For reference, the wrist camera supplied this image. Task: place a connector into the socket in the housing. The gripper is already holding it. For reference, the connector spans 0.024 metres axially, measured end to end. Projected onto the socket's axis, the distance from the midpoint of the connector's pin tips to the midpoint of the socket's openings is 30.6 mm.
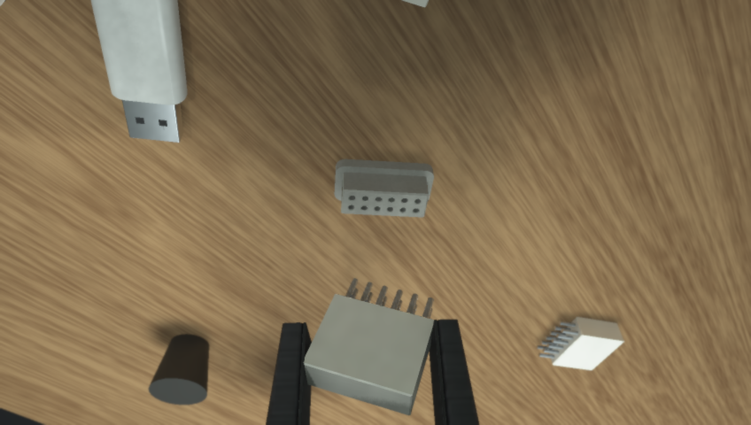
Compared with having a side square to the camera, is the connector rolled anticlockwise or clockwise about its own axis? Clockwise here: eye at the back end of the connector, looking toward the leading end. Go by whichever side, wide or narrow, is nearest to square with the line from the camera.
Anticlockwise
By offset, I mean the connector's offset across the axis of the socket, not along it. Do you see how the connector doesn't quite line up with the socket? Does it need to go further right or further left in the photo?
It needs to go further left.
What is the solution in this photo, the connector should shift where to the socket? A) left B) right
A
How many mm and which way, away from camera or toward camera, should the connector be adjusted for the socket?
2 mm away from the camera.
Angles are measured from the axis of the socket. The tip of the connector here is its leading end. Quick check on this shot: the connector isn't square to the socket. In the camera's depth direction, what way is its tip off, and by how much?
Away from the camera, 3°
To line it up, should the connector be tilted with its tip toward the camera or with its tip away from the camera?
Tilt it 3° with its tip toward the camera.
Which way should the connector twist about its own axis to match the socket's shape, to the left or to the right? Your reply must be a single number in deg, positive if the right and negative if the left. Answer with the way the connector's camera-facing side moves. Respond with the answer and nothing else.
6
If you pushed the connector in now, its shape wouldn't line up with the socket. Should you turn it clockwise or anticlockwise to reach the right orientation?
Turn it clockwise.
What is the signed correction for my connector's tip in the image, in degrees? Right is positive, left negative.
-19°
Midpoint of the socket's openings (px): (384, 204)
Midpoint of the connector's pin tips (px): (392, 294)
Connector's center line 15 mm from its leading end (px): (371, 349)
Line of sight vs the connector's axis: 53°
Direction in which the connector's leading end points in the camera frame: [0.31, -0.65, 0.69]
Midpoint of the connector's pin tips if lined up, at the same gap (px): (389, 298)
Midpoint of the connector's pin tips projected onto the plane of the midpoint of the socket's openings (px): (387, 200)
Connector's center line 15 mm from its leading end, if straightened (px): (395, 354)
